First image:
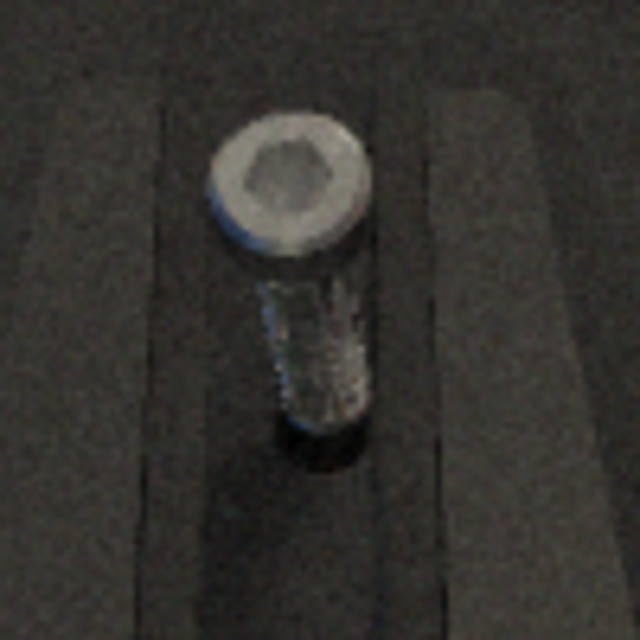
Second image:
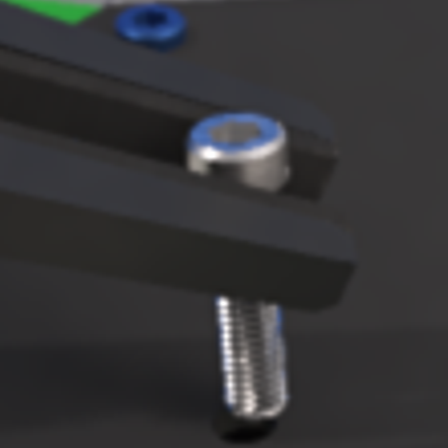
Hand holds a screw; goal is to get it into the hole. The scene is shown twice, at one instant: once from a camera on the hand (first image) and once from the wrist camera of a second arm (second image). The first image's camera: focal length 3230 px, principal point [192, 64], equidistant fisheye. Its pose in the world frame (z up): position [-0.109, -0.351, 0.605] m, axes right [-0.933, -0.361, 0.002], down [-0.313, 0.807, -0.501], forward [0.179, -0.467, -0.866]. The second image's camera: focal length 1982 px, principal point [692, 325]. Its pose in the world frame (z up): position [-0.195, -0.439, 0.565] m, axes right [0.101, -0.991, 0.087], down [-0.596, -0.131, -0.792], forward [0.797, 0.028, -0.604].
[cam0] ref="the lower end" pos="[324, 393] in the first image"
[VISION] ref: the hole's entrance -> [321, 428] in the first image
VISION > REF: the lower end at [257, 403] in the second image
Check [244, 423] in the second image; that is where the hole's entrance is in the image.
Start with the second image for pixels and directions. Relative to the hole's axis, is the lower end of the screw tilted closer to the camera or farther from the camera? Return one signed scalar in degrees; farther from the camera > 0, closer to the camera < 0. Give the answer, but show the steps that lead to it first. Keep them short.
Lower end at [257, 403]
20 mm back along its center line: [236, 140]
If it were straight, that would be at [242, 156]
The difference has a component of 17.7 px farther from the camera
At about 8.62 px/mm, that's 17.7 / 8.62 = 2.1 mm
Its back end leans asin(2.1 / 20) = 6° that way, so its lower end points closer to the camera
=> -6

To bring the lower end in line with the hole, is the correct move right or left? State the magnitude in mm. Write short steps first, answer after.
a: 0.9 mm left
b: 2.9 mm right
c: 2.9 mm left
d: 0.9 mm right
Lower end at [257, 403], hole at [244, 423]
Gap along the axis ≈ 1.7 mm
Pushed straight in, it lands at [258, 422]
Its miss has a component of 13.6 px right
Scale that way ≈ 14.9 px/mm
Offset = 13.6 / 14.9 = 0.9 mm
=> a

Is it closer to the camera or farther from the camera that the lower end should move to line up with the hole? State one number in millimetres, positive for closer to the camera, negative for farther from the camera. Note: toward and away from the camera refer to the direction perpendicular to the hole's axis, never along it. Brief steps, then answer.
The second image: lower end at [257, 403], hole at [244, 423]
The first image: lower end at [324, 393], hole at [321, 428]
Let g be the gap along the axis, d the offset away from the second image's camera, and s the offset to the right in the second image
s ≈ 0.9 mm
In the second image it looks 1.3 mm out along the axis: 0.76 g + 0.65 d = 1.3
In the first image it looks -0.1 mm across the axis (right is positive): -1.0 d - 0.05 s = -0.1
Solving: g = 1.7 mm, d = 0.1 mm
=> 0.1
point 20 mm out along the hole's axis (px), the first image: [341, 219]
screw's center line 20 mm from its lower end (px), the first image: [289, 184]
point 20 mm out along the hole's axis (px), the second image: [228, 180]
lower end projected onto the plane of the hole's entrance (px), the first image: [322, 409]

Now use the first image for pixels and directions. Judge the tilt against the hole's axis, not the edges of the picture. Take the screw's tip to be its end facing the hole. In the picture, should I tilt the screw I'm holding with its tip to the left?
Yes

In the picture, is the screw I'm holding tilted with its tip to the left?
No
